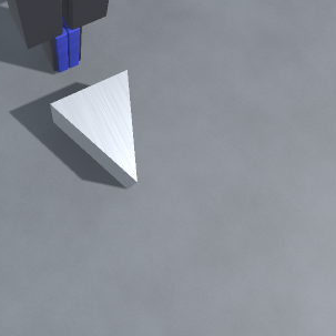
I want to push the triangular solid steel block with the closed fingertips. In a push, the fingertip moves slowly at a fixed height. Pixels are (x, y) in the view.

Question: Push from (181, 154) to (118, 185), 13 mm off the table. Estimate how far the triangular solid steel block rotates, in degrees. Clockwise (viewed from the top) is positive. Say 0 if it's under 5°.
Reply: 37
